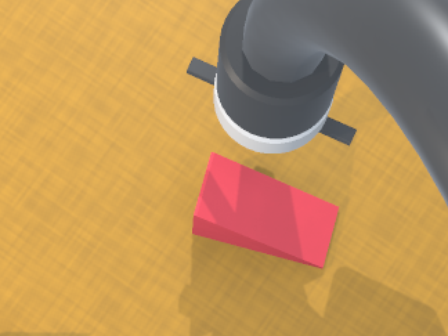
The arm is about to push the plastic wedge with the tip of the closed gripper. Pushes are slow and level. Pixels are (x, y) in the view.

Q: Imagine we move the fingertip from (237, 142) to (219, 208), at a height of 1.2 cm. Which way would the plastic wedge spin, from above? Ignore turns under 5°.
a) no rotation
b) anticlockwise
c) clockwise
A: b
